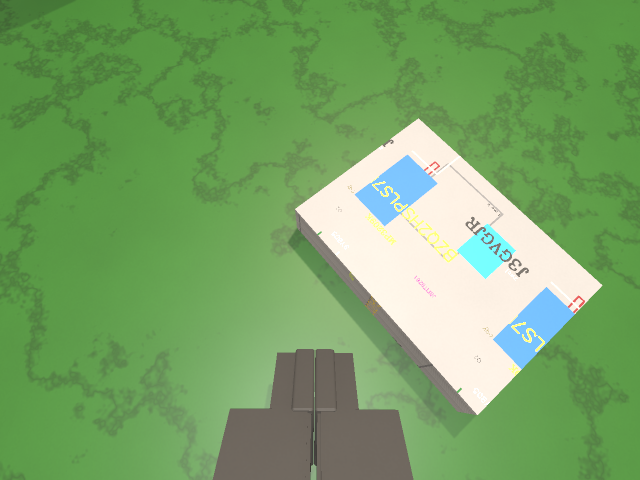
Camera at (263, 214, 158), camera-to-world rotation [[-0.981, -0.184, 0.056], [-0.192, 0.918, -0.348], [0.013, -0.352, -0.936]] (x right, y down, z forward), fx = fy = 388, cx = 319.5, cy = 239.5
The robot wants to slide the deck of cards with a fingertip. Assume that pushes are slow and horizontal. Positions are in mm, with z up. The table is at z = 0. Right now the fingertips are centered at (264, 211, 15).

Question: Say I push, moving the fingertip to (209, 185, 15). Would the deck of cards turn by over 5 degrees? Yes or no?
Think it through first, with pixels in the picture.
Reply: The push goes from (314, 376) to (477, 332).
In the picture, it goes mostly right.
The center of mass is at (436, 254). Projected to the push's height, it's at (440, 250).
The push's line passes below the center of mass.
Pushing right, below the center of mass, turns it counterclockwise.
Answer: Yes

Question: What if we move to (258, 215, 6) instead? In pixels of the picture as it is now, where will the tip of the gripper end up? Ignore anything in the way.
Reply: (328, 391)
